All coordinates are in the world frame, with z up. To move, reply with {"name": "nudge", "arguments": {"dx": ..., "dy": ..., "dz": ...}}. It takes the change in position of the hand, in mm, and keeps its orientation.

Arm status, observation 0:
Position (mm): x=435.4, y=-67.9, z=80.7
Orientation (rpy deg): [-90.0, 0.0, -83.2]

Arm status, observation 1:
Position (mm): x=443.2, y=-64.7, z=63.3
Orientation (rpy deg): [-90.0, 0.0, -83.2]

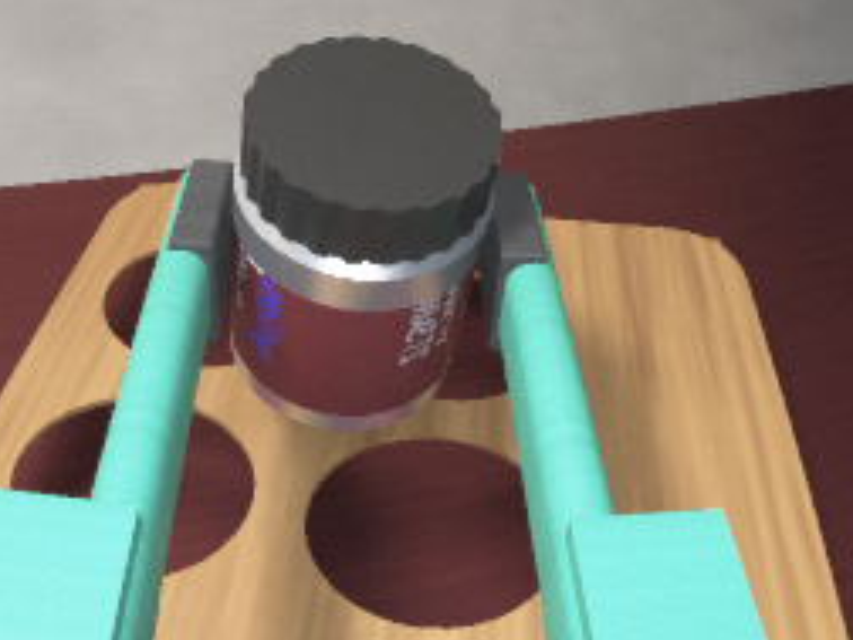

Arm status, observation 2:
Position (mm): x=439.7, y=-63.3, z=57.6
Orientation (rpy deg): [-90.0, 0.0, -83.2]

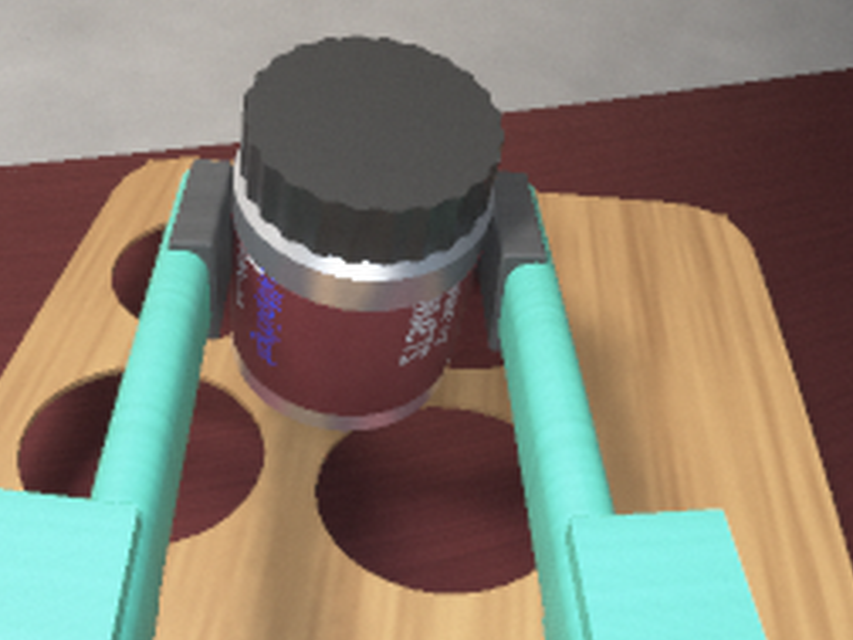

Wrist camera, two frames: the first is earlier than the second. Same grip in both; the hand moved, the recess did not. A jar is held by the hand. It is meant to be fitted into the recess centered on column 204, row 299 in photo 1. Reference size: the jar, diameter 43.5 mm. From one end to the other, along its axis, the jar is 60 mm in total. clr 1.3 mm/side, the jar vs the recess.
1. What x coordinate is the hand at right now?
439.7

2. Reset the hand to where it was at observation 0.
{"name": "nudge", "arguments": {"dx": -4.3, "dy": -4.6, "dz": 23.1}}

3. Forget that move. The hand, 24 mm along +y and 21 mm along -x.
{"name": "nudge", "arguments": {"dx": -21.0, "dy": 24.0, "dz": 0.0}}

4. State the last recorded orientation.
[-90.0, 0.0, -83.2]
